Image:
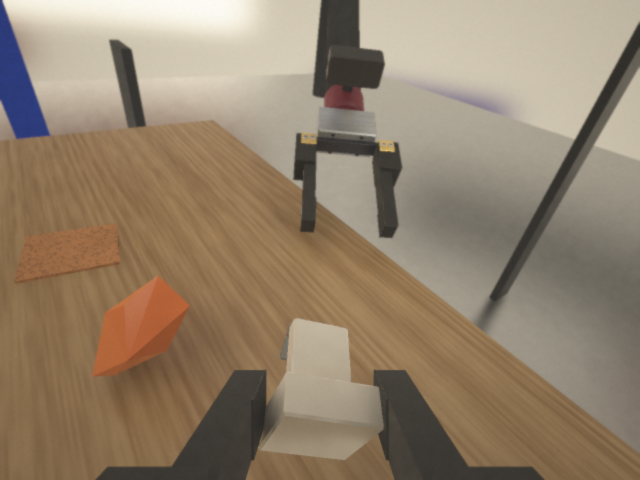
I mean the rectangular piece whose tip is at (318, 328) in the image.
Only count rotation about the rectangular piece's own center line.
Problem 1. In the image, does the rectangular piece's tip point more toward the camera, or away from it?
Away

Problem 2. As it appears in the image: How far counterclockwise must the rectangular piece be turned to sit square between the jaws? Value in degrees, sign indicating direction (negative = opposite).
+20

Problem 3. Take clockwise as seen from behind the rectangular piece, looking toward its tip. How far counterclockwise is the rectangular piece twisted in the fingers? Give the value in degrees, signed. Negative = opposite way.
-20

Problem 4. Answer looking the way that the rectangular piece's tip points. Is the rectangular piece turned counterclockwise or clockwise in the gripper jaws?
Clockwise

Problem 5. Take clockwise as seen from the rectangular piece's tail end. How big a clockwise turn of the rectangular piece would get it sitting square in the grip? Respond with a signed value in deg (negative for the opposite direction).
-20
